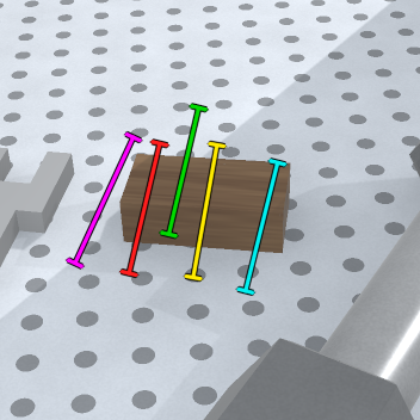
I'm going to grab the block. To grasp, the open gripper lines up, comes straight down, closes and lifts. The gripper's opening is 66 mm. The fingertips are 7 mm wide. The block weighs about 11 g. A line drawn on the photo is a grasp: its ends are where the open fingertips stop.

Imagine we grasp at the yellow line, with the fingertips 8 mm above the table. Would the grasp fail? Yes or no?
No
